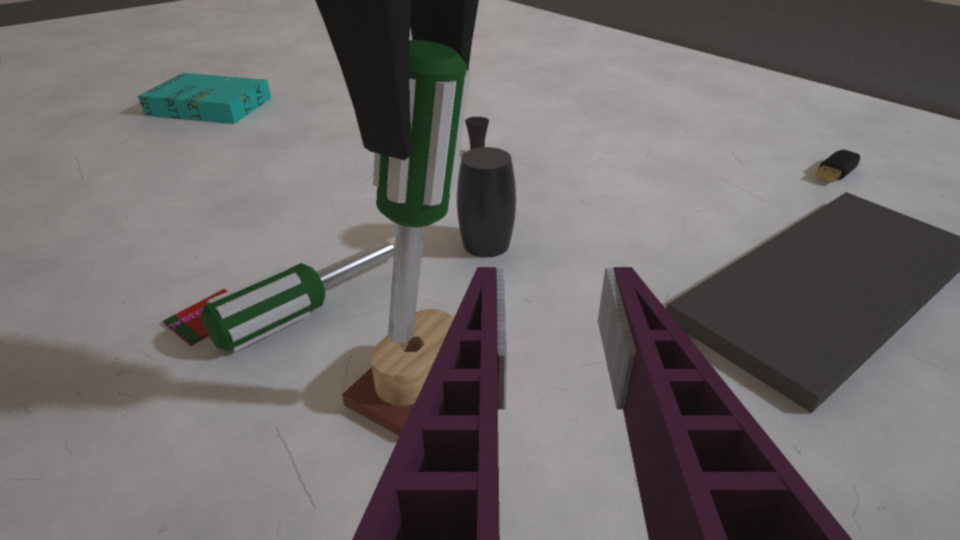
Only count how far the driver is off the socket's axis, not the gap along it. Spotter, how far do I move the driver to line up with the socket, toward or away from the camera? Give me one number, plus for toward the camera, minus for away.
-9.0 mm
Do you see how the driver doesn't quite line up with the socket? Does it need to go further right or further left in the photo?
It needs to go further right.
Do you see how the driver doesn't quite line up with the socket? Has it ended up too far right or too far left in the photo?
It's ended up too far left.
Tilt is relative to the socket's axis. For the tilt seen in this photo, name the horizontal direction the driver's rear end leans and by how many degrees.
Right, 9°
